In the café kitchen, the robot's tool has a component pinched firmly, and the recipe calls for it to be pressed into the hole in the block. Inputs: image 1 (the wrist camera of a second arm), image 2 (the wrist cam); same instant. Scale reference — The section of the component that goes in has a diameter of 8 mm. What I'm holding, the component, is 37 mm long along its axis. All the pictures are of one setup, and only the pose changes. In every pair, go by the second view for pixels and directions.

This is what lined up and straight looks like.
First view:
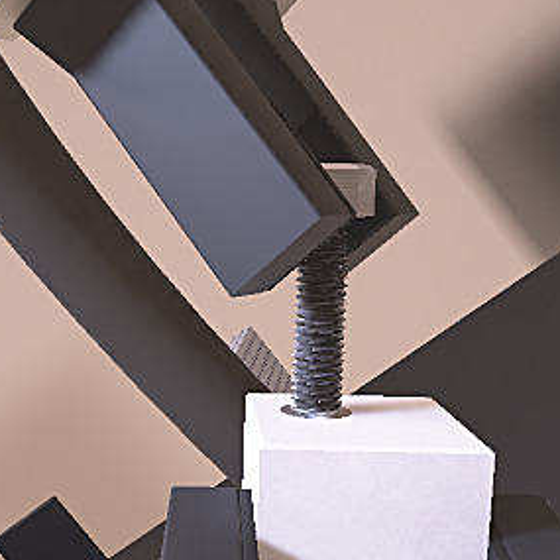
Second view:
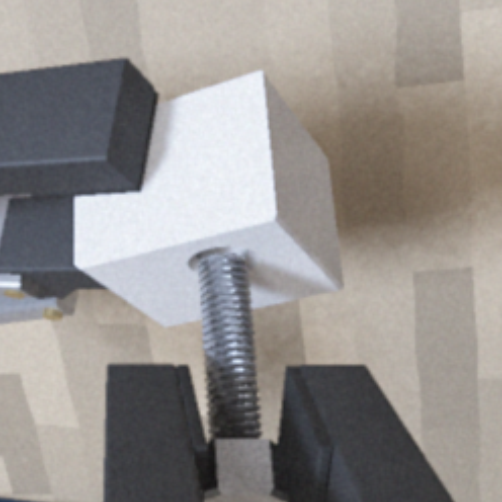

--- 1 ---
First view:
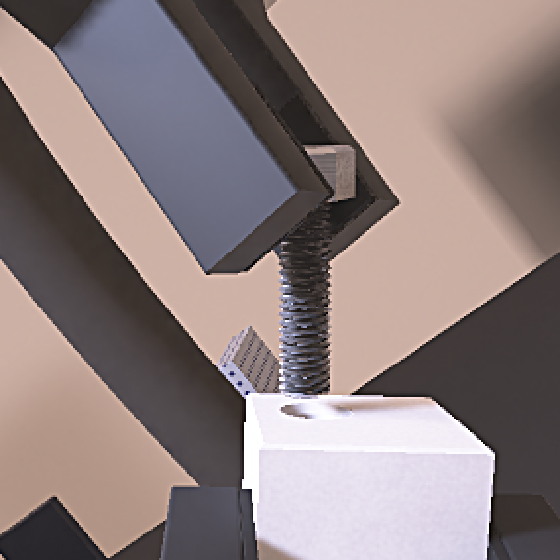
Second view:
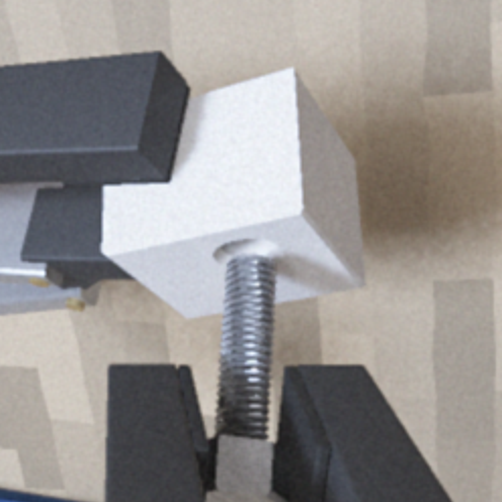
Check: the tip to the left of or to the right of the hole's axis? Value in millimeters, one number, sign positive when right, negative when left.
0.6
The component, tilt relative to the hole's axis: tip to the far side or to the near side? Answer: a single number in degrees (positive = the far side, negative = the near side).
1
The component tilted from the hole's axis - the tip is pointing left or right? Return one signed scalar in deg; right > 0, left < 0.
5
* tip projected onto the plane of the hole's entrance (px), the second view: (251,248)

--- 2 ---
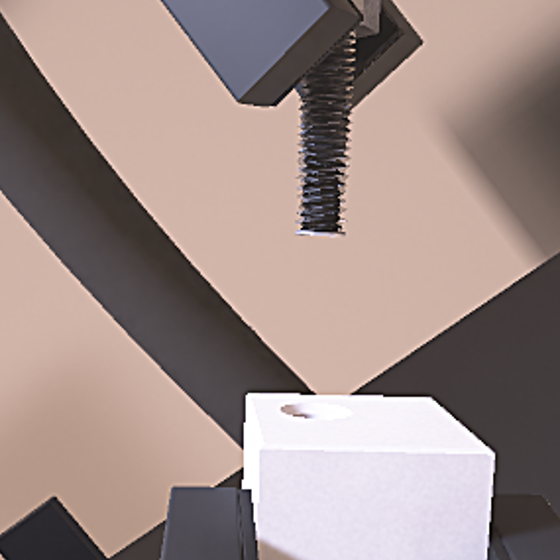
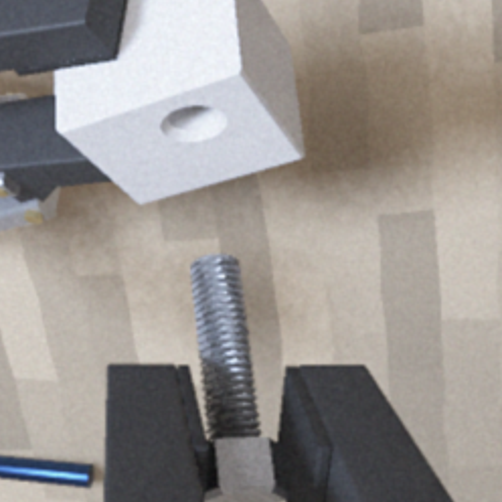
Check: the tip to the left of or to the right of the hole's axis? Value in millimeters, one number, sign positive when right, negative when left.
1.6
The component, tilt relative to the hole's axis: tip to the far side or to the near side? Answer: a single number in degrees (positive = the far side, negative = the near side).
0
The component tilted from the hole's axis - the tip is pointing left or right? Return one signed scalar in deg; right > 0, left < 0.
-1
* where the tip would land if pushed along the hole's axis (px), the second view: (202,120)

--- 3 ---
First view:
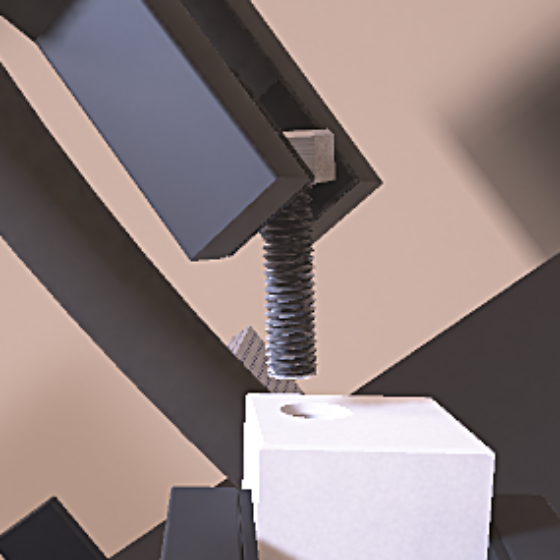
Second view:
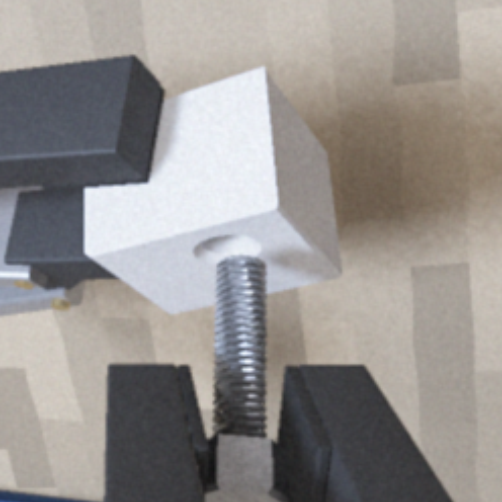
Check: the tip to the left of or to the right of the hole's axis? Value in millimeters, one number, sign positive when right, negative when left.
2.1
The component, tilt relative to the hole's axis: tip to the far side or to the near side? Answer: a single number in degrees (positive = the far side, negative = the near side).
3
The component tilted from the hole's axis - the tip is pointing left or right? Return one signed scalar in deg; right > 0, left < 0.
5
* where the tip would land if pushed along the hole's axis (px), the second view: (239,236)

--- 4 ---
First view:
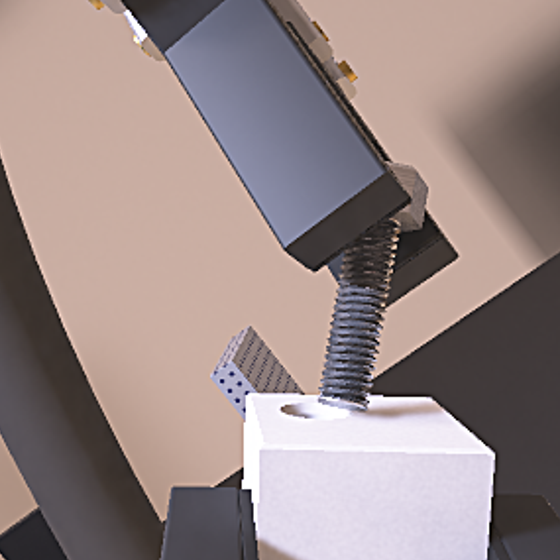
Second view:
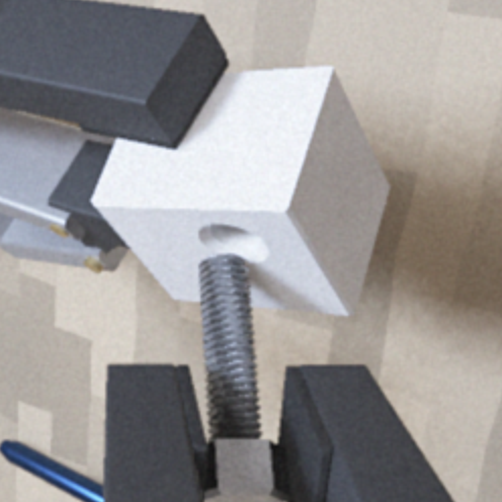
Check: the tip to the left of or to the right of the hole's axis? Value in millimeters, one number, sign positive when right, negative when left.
-0.5
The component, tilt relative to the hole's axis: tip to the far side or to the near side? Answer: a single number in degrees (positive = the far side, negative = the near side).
1
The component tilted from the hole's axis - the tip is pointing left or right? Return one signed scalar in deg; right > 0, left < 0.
-21
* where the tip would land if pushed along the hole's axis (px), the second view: (225,254)
